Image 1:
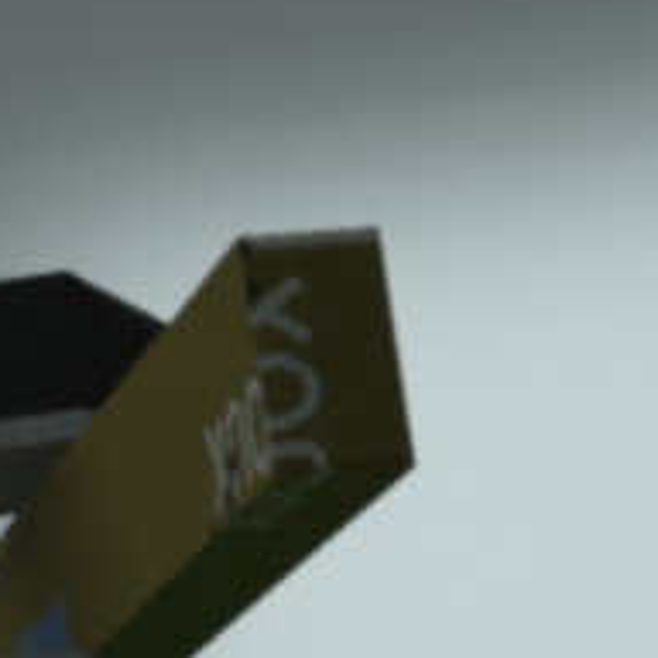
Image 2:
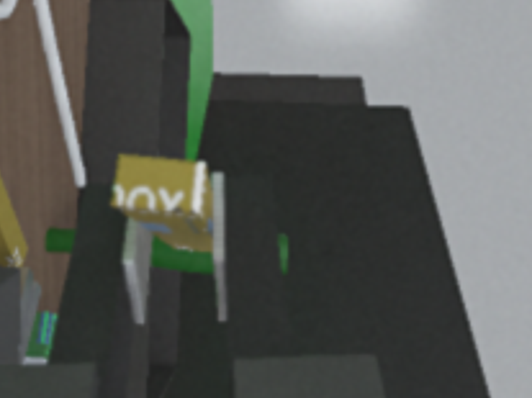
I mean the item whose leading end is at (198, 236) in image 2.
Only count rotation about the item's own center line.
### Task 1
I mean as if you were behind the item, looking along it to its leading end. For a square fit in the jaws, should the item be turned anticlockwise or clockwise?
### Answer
anticlockwise
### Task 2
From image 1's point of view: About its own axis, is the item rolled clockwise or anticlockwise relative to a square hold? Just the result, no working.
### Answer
anticlockwise
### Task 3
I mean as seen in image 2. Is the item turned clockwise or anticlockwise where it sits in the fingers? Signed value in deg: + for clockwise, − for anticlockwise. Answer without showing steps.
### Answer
+8
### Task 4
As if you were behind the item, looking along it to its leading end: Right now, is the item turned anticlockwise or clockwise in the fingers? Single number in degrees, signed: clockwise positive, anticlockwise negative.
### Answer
+8
